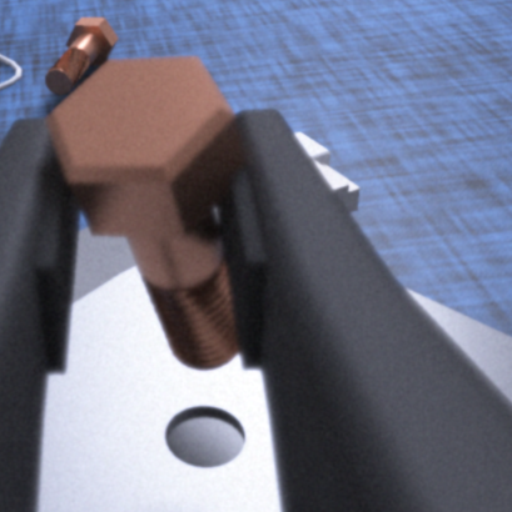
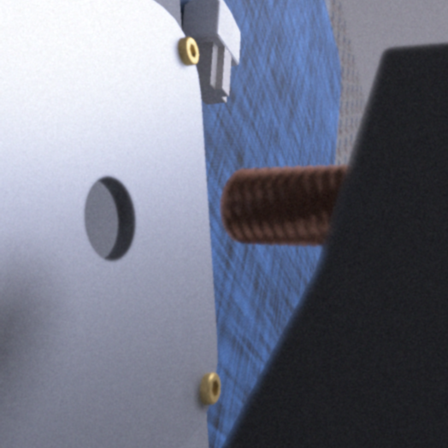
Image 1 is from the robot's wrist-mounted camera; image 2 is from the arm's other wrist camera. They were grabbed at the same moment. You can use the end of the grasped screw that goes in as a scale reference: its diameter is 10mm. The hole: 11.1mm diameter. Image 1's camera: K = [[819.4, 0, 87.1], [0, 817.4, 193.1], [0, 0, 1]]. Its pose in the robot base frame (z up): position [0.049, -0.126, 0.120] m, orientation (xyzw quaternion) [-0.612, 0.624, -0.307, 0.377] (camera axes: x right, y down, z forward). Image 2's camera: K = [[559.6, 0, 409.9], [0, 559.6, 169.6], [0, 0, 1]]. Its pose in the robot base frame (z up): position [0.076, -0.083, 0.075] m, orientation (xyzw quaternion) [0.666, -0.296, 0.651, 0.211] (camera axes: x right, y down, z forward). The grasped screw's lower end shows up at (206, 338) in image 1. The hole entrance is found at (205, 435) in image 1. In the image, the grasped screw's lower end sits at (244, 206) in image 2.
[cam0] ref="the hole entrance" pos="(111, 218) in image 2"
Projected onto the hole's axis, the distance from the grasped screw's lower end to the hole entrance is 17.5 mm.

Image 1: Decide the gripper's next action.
Tilt the grasped screw's back end 8° right and 18° away from the camera, pivoting on its leading end. Shift the grasped screw 0.6 mm left. Then slide it straight in.
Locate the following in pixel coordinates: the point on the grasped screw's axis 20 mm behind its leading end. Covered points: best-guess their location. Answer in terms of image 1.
(177, 245)
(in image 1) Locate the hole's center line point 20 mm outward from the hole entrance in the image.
(201, 324)
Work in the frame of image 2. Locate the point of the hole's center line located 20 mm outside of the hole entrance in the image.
(261, 202)
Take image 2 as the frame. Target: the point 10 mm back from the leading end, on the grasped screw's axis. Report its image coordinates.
(310, 205)
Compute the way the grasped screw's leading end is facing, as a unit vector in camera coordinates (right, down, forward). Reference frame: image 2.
[-0.92, 0.03, 0.38]
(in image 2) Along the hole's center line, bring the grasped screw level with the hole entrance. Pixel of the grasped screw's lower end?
(114, 219)
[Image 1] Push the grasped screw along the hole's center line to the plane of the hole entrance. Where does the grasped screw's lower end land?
(209, 433)
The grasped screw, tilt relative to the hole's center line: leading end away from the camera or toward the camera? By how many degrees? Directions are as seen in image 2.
19° away
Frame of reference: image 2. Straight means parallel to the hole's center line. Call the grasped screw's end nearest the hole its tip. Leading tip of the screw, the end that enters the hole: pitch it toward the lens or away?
Toward the lens
